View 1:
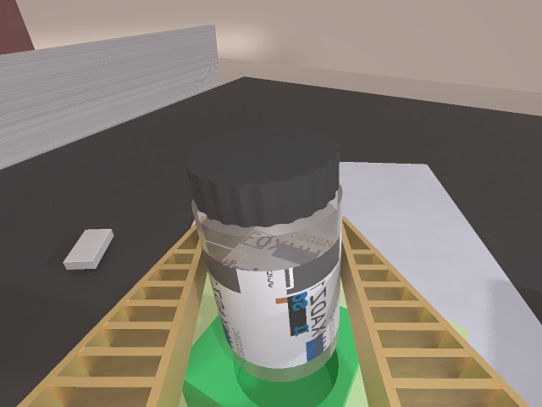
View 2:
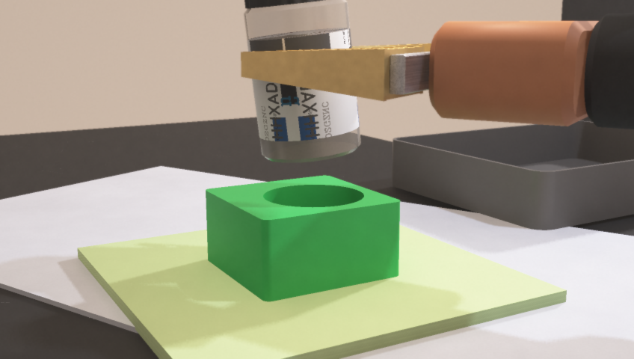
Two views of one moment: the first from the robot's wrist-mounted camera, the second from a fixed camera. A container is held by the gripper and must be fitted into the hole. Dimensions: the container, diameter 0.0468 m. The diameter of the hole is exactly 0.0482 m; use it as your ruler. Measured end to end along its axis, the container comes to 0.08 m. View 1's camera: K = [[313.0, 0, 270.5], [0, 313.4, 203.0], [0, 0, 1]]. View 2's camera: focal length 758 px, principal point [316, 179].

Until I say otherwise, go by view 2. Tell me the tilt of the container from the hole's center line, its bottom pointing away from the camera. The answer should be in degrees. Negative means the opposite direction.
2.2

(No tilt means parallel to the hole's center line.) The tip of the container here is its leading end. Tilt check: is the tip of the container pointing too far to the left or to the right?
right

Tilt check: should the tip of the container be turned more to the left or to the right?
left

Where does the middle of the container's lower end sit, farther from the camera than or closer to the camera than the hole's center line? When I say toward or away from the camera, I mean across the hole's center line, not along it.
closer

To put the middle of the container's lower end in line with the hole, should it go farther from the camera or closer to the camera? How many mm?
farther, 2 mm
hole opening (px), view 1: [285, 356]
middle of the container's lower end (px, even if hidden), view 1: [282, 329]
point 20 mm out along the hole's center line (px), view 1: [286, 330]
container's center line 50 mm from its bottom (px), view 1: [271, 233]
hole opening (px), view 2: [313, 195]
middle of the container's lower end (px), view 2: [311, 151]
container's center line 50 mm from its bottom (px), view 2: [299, 44]
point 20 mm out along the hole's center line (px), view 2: [313, 153]
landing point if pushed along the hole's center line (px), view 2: [311, 196]
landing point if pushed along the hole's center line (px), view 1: [281, 356]

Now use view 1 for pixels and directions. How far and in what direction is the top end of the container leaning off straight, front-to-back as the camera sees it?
3.7° away from the camera

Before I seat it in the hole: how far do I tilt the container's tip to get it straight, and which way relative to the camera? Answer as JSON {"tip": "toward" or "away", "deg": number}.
{"tip": "away", "deg": 3.7}
